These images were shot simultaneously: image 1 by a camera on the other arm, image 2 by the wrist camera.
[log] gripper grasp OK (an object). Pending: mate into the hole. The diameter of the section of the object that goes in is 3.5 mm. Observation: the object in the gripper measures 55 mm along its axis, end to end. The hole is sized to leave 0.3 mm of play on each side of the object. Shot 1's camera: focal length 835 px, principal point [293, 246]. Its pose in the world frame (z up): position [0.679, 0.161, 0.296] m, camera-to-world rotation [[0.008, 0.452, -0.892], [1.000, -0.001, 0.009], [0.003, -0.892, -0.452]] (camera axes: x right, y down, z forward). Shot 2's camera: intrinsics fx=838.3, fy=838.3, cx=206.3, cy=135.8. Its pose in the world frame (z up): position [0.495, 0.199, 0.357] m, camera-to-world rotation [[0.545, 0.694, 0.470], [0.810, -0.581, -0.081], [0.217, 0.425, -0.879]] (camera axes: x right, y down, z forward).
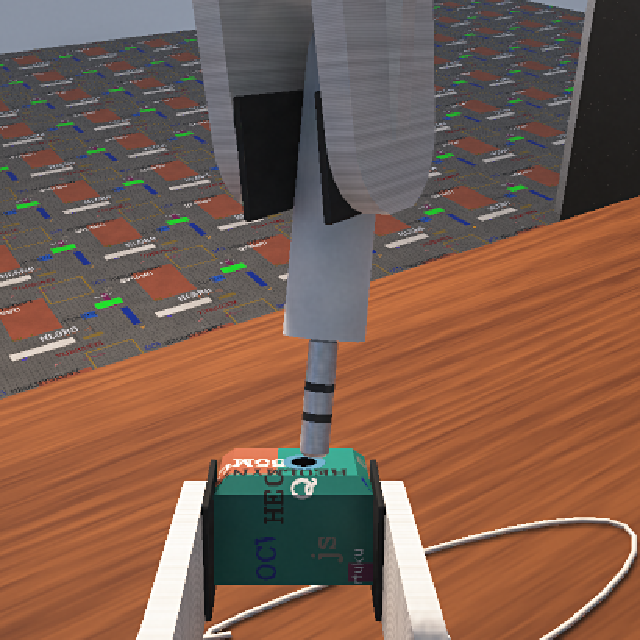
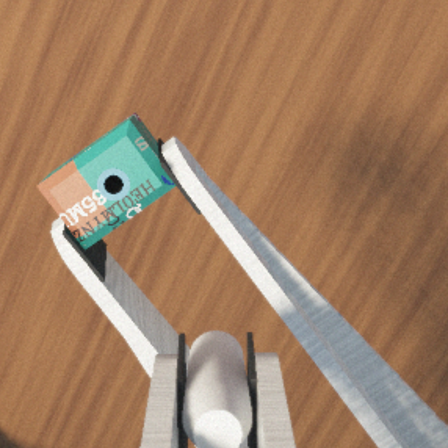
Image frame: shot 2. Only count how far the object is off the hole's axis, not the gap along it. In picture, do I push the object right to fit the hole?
No

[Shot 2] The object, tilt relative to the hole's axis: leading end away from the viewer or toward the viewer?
away

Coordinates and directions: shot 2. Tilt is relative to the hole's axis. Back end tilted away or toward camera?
toward

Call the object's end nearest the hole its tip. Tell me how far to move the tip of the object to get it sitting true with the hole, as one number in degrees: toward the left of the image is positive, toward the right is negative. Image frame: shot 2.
2°

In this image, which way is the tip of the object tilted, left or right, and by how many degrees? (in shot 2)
Right, 2 degrees

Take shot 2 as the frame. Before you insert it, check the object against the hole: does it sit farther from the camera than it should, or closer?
Farther

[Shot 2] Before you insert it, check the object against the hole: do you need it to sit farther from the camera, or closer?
Closer

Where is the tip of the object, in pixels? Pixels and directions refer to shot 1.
[313, 456]

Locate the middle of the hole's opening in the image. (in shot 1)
[304, 462]

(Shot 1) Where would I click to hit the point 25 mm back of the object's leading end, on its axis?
[331, 245]

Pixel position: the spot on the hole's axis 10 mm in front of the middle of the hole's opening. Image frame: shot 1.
[304, 401]

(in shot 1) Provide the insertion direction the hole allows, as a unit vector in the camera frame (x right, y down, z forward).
[0.00, 1.00, 0.09]

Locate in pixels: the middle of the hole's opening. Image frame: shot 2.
[113, 184]

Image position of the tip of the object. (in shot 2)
[215, 340]

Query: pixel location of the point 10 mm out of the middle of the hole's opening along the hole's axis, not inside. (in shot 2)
[108, 194]

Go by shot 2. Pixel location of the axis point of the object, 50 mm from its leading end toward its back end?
[217, 421]

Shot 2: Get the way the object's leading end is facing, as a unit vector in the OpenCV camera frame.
[0.01, 0.02, 1.00]

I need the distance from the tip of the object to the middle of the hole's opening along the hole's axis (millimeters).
14 mm

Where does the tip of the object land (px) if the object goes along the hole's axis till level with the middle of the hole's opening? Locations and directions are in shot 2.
[215, 316]

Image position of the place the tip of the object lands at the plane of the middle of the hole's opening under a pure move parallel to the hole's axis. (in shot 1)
[313, 566]

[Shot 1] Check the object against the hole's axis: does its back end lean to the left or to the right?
right

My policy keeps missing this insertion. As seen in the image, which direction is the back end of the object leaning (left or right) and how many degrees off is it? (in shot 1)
Right, 5 degrees
